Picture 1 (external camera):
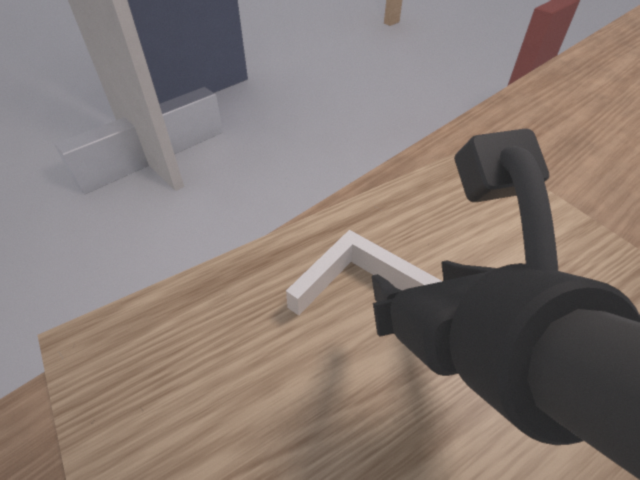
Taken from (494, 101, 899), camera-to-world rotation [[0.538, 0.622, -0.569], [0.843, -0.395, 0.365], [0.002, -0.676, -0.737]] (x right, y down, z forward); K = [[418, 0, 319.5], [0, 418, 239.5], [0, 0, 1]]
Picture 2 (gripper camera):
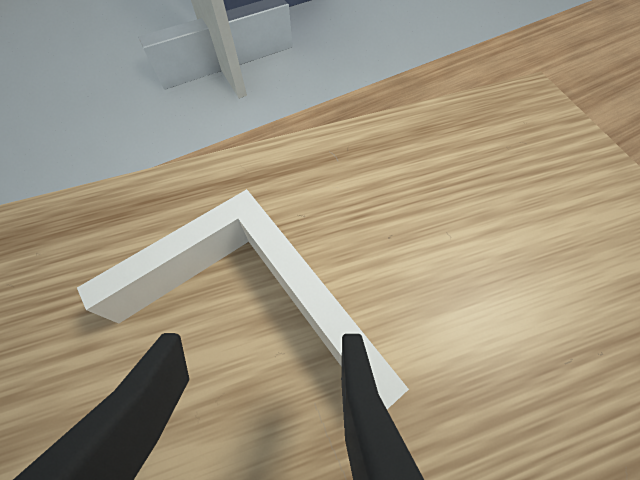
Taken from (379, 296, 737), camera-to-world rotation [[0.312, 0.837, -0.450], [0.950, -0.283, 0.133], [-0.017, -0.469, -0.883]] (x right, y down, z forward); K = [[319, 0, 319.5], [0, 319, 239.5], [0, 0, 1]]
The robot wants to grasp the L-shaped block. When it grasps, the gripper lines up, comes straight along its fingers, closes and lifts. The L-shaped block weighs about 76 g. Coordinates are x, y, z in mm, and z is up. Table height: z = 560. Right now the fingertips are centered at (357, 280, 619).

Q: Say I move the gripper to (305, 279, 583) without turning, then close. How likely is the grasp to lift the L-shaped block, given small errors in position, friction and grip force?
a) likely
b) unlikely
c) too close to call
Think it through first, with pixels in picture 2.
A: Open fingertips: (197, 268) and (302, 268)
Their height above the table: 23 mm
Way in: a finger hits the L-shaped block at (305, 307).
Answer: b
